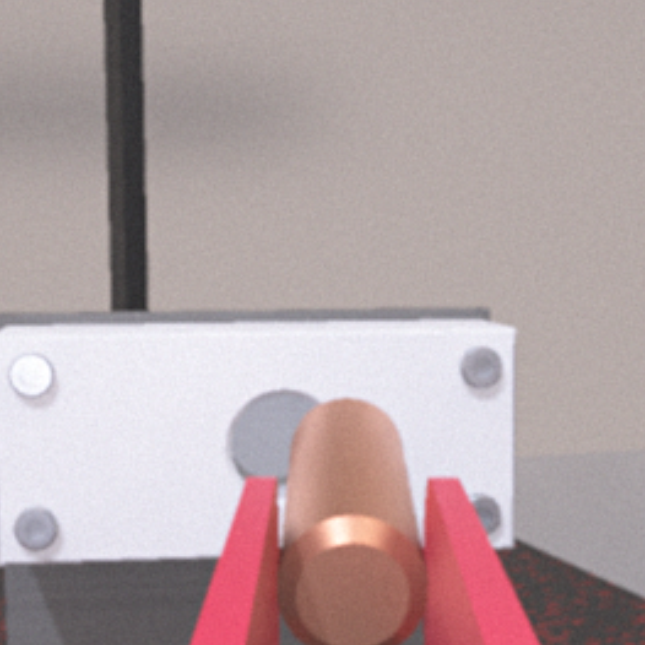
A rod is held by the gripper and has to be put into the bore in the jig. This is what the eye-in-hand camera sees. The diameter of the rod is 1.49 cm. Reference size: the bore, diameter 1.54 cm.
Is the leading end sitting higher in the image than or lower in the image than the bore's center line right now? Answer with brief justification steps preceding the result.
Leading end at x=346, y=448, bore at x=284, y=447
Gap along the axis ≈ 17.8 mm
Pushed straight in, it lands at x=330, y=431
Its miss has a component of 15.5 px toward the top of the picture
Scale that way ≈ 6.82 px/mm
Offset = 15.5 / 6.82 = 2.3 mm
Answer: higher
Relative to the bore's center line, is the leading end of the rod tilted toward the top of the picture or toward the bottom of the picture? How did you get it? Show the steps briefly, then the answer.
Leading end at x=346, y=448
50 mm back along its center line: x=351, y=575
If it were straight, that would be at x=411, y=518
The difference has a component of 56.1 px toward the bottom of the picture
At about 9.85 px/mm, that's 56.1 / 9.85 = 5.7 mm
Its rear end leans asin(5.7 / 50) = 7° that way, so its leading end points toward the top of the picture
Answer: up
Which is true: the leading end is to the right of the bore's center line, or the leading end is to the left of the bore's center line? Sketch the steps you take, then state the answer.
Leading end at x=346, y=448, bore at x=284, y=447
Gap along the axis ≈ 17.8 mm
Pushed straight in, it lands at x=330, y=431
Its miss has a component of 46.8 px to the right
Scale that way ≈ 6.85 px/mm
Offset = 46.8 / 6.85 = 6.8 mm
Answer: right
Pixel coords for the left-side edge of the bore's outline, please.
x=231, y=448
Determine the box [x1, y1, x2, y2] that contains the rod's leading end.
[306, 409, 387, 487]
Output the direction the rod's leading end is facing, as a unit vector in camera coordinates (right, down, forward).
[0.00, -0.23, 0.97]
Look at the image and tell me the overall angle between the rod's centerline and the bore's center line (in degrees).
9
